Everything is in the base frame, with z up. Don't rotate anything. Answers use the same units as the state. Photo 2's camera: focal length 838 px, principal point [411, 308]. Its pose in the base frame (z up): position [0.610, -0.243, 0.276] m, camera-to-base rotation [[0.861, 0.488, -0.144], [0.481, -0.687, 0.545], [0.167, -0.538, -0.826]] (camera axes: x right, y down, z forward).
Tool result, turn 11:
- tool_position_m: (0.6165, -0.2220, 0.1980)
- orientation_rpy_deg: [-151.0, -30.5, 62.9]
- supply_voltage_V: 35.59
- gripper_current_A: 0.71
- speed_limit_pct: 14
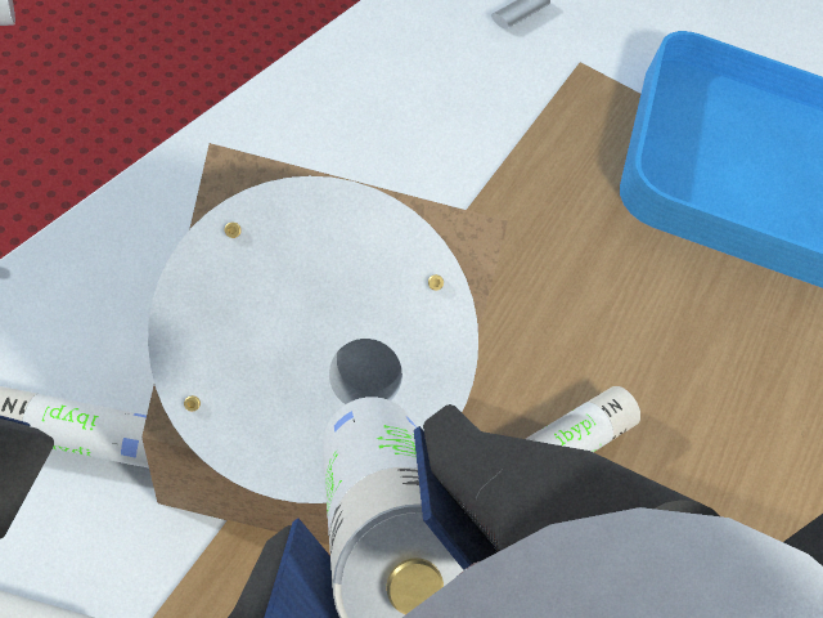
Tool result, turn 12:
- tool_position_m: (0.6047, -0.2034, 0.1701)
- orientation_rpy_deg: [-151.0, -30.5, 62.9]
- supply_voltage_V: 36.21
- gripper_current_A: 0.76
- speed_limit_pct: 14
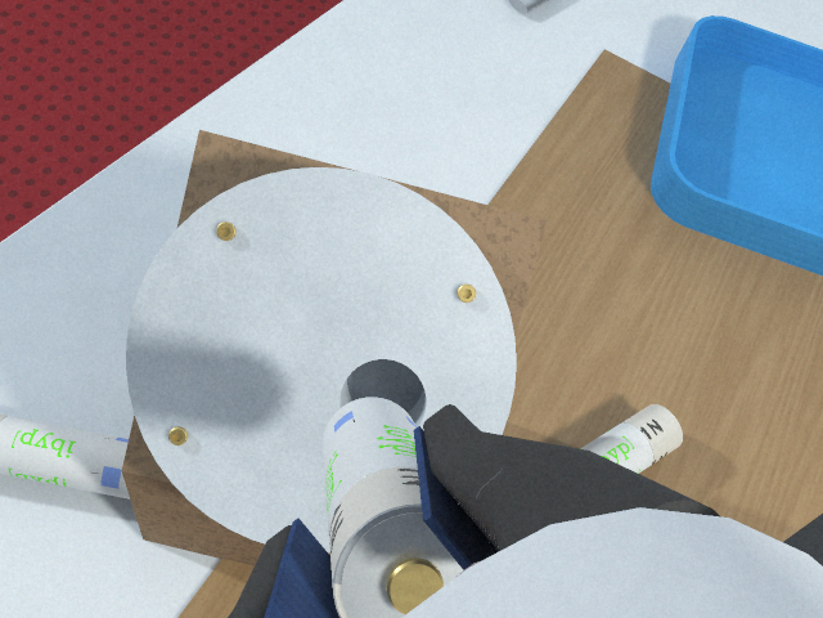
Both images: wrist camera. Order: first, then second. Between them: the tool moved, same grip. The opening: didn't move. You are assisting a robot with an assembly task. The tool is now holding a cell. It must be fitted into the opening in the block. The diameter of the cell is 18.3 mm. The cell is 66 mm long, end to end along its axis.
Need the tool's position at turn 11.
(0.6165, -0.2220, 0.1980)

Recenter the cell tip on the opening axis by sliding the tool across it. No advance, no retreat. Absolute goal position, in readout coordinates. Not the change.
(0.6057, -0.2024, 0.1706)
